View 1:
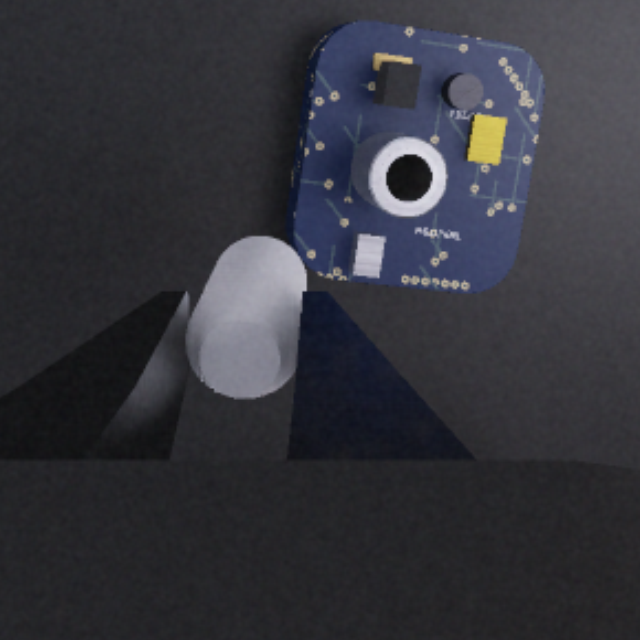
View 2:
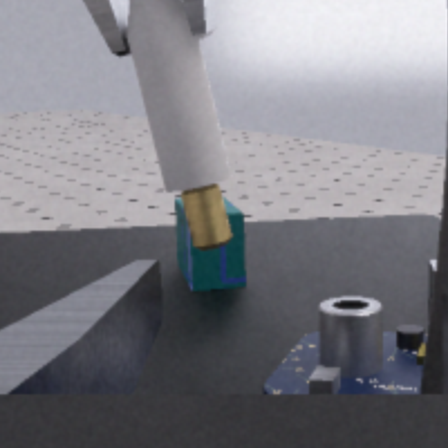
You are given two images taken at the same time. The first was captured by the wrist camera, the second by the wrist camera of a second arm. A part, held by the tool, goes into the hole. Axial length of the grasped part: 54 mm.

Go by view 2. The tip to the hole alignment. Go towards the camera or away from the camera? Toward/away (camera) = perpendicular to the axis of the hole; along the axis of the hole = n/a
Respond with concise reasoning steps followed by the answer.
View 2: tip at (214, 246), hole at (350, 305)
View 1: tip at (264, 263), hole at (409, 178)
Let g be the gap along the axis, d the offset away from view 2's camera, and s the offset to the right in view 2
s ≈ -30.3 mm
In view 2 it looks 12.9 mm out along the axis: 0.96 g + 0.28 d + 0.02 s = 12.9
In view 1 it looks 21.8 mm across the axis (down is positive): -0.86 d - 0.5 s = 21.8
Solving: g = 16.3 mm, d = -7.7 mm
Final answer: Away
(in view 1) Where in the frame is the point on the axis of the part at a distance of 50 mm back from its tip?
(242, 349)
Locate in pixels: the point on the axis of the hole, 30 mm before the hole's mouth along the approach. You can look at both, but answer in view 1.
(462, 199)
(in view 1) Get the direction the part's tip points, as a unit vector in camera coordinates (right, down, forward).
[0.00, -0.19, 0.98]
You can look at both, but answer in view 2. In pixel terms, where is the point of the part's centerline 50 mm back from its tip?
(157, 14)
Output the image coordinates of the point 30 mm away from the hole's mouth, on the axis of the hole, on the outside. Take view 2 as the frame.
(349, 176)
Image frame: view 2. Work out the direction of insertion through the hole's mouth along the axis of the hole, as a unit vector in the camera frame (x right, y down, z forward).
[0.01, 0.98, 0.19]
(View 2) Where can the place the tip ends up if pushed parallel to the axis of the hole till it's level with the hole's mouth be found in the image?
(216, 318)
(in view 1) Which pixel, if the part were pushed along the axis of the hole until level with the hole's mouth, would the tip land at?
(251, 246)
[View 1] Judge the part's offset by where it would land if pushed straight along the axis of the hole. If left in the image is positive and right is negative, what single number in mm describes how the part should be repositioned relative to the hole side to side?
-29.0 mm
